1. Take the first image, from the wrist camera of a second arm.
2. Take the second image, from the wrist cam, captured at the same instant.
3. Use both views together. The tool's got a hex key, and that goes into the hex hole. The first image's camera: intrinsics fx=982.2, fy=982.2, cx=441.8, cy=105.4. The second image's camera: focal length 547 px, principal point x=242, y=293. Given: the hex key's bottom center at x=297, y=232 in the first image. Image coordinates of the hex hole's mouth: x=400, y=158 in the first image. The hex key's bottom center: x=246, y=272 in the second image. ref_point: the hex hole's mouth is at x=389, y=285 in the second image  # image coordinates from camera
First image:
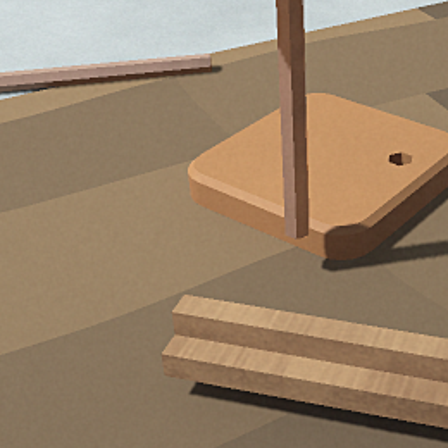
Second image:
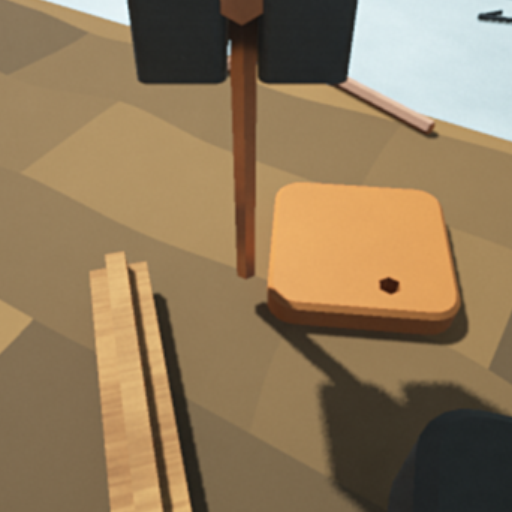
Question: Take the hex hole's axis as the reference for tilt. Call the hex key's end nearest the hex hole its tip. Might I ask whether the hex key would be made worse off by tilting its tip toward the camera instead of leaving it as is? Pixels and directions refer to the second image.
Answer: No

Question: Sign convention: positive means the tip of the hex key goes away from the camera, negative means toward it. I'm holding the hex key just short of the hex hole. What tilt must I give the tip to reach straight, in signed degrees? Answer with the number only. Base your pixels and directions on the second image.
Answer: -2.3

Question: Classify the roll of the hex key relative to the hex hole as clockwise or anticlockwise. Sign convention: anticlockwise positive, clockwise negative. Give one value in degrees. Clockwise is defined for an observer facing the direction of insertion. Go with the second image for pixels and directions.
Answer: 5.7
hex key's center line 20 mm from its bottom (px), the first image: x=294, y=141
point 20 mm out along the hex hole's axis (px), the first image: x=400, y=75
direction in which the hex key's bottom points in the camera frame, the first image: [-0.05, 0.87, 0.49]
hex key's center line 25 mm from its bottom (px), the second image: x=245, y=195
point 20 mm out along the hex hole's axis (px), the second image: x=409, y=225
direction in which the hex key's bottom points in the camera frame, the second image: [0.01, 0.61, 0.80]
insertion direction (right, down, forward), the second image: [0.00, 0.63, 0.77]
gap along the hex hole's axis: 1 mm
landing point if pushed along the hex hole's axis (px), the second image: x=245, y=276
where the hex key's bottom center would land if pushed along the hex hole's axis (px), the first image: x=297, y=238
